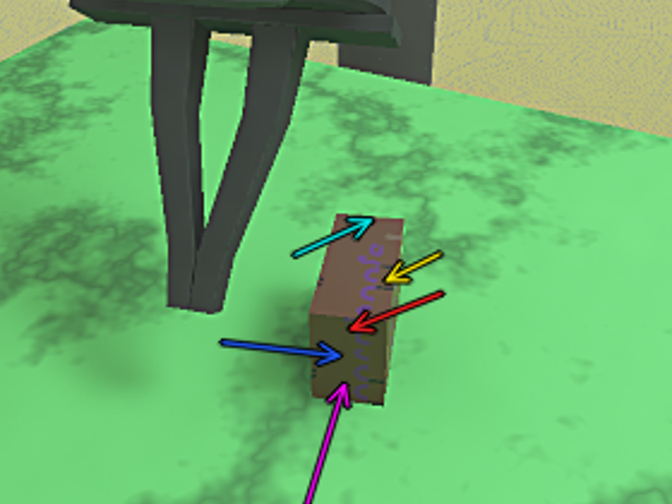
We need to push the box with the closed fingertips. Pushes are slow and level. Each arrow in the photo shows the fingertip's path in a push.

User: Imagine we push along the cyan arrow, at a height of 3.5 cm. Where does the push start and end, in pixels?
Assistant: From (294, 255) to (370, 220)

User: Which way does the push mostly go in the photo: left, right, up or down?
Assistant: right

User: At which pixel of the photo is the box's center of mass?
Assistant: (359, 306)

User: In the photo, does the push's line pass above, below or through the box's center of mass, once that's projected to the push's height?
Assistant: Above it

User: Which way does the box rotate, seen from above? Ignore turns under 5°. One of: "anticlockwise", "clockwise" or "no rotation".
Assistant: clockwise
